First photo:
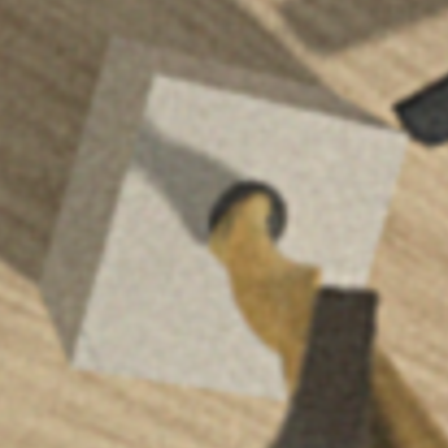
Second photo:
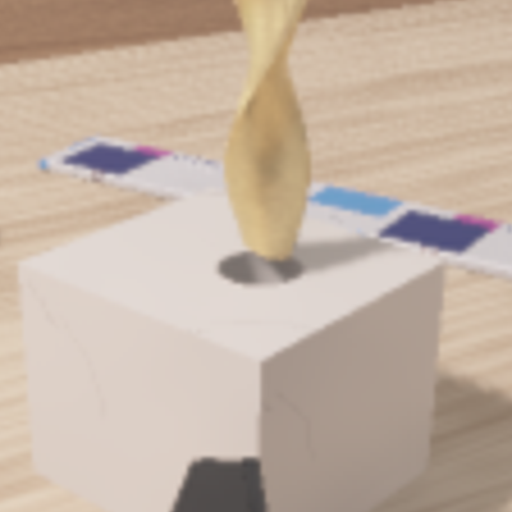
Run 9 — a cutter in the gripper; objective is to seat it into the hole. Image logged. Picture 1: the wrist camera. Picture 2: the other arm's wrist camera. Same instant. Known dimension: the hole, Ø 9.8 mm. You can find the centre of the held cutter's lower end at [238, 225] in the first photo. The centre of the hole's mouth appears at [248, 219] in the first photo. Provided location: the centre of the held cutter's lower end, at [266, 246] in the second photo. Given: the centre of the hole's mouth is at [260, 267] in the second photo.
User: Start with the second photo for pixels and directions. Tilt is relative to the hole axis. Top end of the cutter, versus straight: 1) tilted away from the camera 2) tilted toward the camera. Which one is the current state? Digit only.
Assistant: 1
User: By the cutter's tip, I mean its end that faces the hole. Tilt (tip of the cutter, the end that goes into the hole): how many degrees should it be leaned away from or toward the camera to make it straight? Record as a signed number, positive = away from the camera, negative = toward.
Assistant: 4°
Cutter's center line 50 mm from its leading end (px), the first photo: [362, 417]
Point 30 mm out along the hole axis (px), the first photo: [331, 304]
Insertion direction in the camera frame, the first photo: [-0.36, -0.16, 0.92]
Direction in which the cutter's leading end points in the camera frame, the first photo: [-0.31, -0.19, 0.93]
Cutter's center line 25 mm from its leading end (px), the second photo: [269, 17]
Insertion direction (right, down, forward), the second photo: [0.00, 0.89, 0.46]
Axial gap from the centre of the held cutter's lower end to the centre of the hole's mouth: 1.9 mm
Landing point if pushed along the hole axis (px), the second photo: [266, 262]
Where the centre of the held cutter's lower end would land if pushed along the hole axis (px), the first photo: [234, 221]
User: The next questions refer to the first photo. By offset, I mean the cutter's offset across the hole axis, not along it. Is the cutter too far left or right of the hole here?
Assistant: left
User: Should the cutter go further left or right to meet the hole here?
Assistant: right
